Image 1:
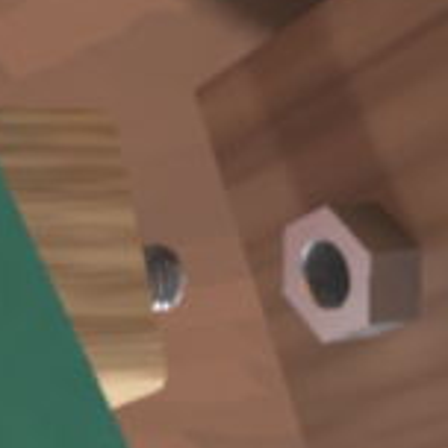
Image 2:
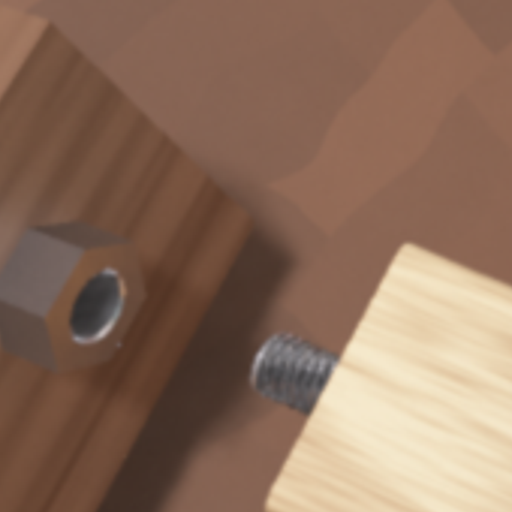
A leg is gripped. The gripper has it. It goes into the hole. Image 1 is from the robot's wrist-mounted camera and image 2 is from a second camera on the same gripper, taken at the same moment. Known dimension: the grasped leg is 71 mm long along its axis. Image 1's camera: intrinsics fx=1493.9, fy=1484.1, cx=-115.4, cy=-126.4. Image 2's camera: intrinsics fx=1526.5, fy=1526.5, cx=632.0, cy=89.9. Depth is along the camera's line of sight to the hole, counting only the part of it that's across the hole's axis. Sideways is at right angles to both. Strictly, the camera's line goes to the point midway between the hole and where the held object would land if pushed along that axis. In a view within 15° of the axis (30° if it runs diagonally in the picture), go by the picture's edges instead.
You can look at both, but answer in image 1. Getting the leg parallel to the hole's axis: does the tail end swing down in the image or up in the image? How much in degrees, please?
down, 5.0 degrees
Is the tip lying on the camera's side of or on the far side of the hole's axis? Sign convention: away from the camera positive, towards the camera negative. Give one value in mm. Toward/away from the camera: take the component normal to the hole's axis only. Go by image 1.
2.3
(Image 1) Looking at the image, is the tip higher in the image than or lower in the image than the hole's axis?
higher
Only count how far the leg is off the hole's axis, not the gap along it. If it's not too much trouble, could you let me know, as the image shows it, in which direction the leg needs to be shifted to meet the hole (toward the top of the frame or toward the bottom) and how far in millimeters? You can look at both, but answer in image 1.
Toward the bottom of the frame, 2.1 mm
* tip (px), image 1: (166, 276)
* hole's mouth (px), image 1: (325, 274)
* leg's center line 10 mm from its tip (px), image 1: (98, 277)
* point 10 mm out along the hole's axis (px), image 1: (264, 282)
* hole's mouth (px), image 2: (97, 306)
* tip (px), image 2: (269, 361)
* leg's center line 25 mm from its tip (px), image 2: (454, 443)
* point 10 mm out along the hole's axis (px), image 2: (163, 332)
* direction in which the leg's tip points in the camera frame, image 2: [-0.90, -0.32, 0.28]
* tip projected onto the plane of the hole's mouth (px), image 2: (115, 300)
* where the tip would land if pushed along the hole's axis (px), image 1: (310, 259)
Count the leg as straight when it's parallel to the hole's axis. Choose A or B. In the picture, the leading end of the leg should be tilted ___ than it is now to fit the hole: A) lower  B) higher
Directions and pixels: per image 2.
A
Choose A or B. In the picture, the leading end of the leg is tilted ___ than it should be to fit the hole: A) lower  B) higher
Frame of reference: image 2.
B
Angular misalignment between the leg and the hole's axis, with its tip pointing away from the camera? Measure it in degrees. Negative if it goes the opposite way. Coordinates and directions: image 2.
-4.6
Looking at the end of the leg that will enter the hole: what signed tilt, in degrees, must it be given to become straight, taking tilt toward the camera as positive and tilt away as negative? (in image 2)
-4.6°
